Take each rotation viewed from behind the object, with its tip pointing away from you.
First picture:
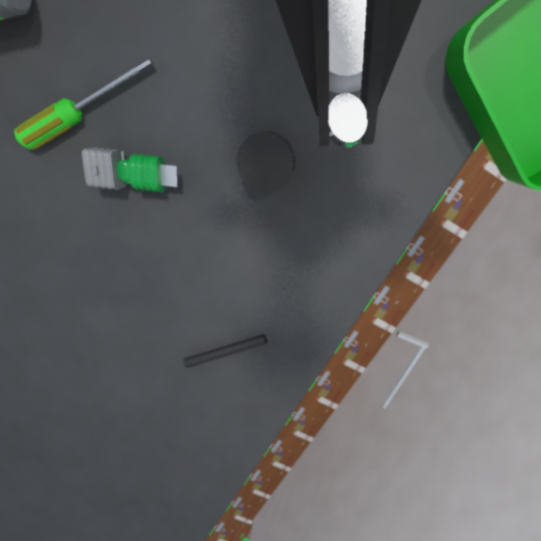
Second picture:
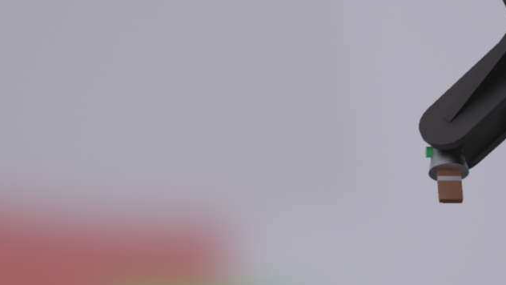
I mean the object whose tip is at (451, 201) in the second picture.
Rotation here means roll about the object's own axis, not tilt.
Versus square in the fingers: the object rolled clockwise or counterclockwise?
Counterclockwise
